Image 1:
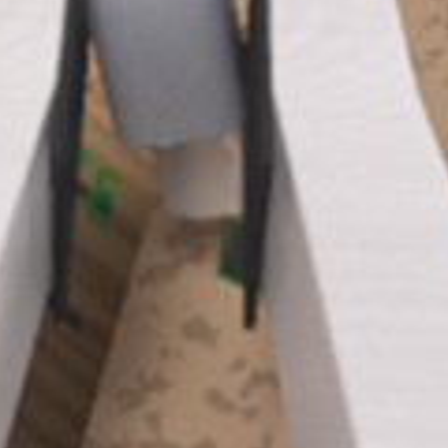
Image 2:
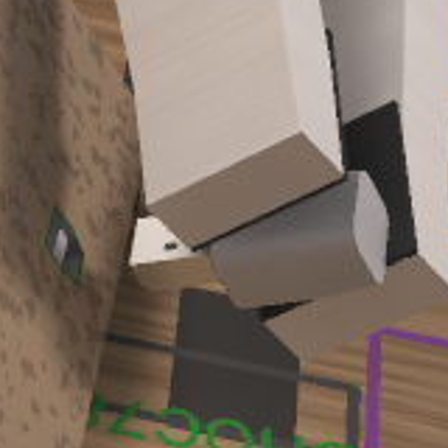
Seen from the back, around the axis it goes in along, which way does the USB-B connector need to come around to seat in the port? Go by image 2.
Clockwise
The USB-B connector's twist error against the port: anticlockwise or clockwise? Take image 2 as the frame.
The twist error is anticlockwise.
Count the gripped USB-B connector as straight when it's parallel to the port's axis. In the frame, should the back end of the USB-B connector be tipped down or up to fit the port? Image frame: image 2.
up
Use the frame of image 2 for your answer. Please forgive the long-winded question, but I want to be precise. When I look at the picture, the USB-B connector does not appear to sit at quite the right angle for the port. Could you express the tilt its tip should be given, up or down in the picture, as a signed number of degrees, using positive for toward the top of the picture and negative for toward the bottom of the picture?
-9°
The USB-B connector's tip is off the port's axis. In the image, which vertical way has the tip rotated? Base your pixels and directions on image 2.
Up
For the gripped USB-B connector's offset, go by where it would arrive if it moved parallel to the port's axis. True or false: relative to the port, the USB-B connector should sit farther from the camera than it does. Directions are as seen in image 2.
False
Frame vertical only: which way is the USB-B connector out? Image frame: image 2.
Toward the bottom
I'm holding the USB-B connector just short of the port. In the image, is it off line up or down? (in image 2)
down
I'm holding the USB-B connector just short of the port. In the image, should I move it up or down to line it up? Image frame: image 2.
up
